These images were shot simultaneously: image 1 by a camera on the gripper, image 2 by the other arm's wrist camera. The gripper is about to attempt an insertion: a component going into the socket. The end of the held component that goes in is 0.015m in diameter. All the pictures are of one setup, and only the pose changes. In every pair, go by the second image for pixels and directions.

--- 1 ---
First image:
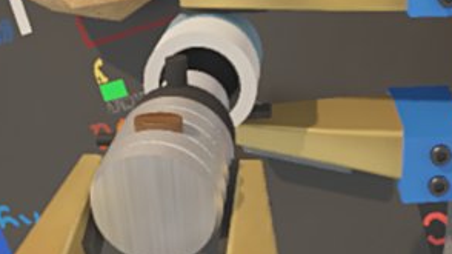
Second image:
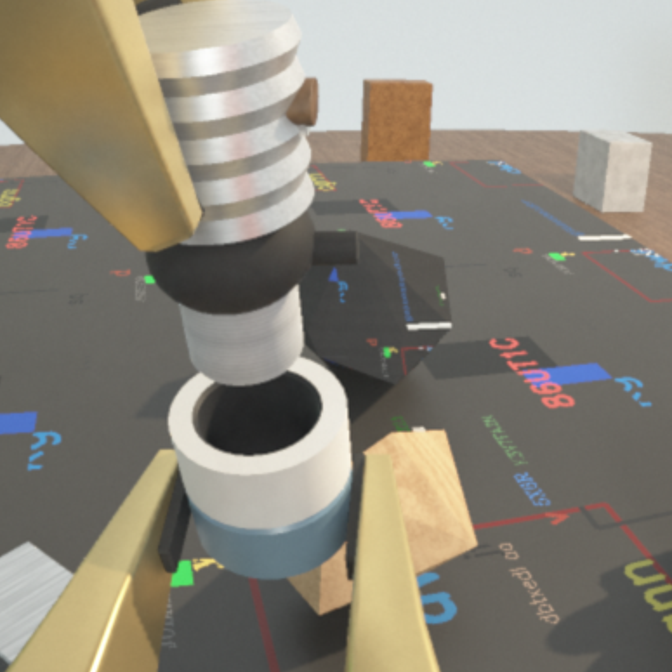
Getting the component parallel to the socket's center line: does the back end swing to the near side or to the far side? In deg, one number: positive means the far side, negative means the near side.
0

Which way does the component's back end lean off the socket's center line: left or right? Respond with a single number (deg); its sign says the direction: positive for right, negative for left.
0

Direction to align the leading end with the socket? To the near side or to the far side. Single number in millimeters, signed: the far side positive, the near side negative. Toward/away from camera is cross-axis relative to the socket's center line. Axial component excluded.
0.0

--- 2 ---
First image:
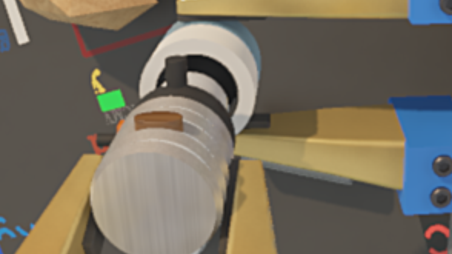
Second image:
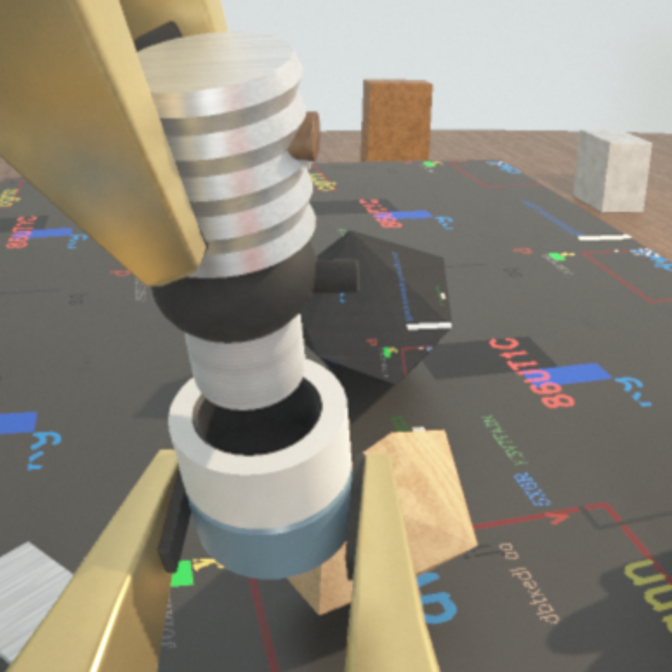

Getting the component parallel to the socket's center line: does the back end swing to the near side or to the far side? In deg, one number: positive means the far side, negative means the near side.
0

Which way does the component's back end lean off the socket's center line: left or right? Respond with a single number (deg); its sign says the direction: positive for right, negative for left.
0

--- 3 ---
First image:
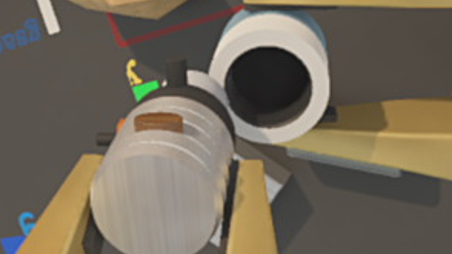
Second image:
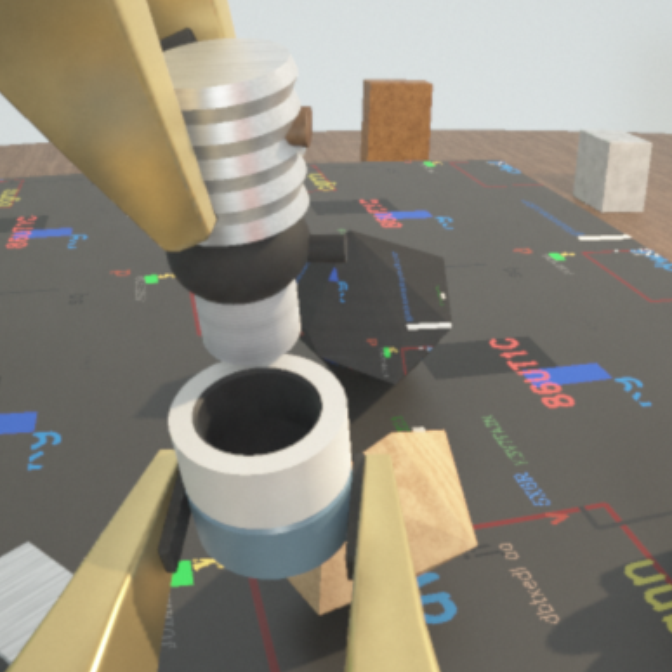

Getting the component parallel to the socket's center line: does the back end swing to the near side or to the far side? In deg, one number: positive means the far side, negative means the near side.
0

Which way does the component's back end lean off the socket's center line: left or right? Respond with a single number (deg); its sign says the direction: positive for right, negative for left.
0

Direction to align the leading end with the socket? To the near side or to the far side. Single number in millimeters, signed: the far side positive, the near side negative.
-15.8

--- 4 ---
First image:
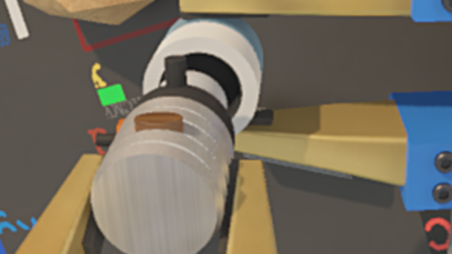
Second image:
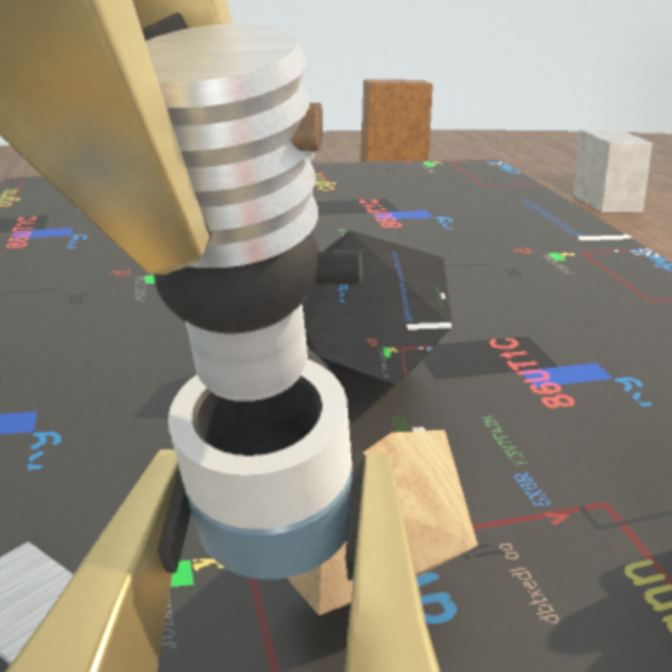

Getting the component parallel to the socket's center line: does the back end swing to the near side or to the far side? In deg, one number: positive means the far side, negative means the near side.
0

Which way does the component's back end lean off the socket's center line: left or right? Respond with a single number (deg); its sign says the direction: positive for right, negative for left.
0

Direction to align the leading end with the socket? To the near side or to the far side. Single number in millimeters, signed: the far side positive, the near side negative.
-0.9

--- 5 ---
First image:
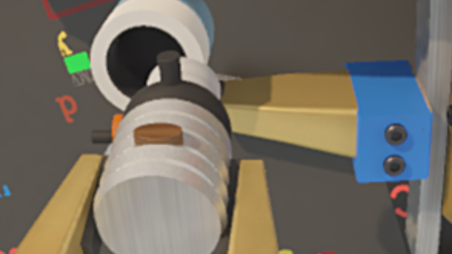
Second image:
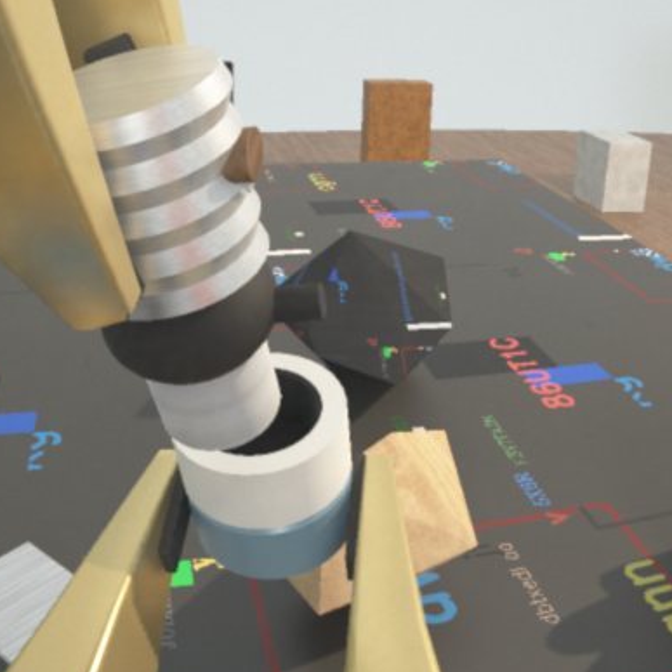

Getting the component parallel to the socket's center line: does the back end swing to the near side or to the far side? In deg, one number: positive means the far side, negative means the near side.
0

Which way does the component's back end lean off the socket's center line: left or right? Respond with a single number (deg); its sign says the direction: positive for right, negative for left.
-5

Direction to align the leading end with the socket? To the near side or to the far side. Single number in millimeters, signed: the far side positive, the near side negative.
8.3

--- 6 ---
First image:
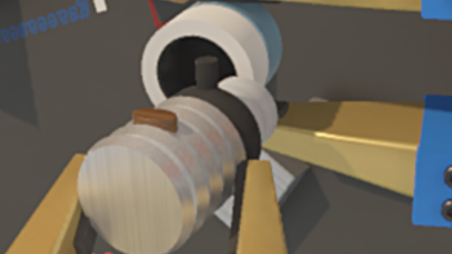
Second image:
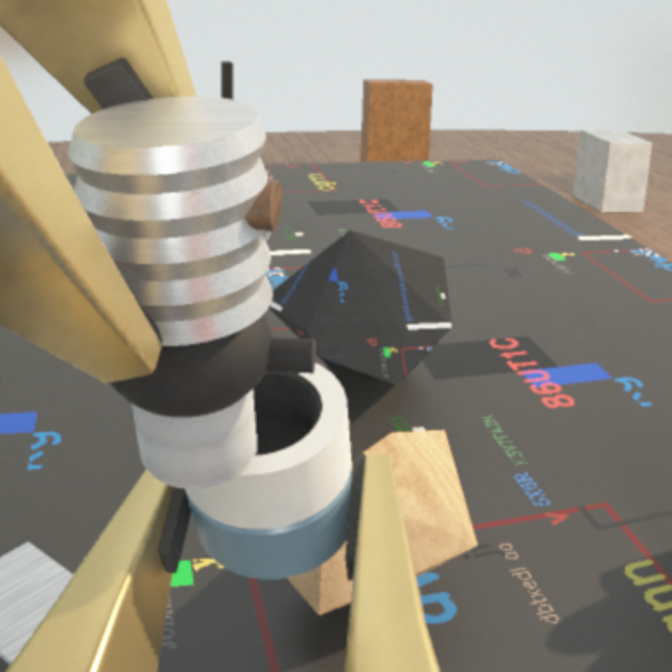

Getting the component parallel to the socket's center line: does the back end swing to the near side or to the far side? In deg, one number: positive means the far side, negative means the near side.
-6

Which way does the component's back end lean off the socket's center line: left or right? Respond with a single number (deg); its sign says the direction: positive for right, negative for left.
5

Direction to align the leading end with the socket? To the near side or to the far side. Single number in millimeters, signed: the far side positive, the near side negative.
8.6
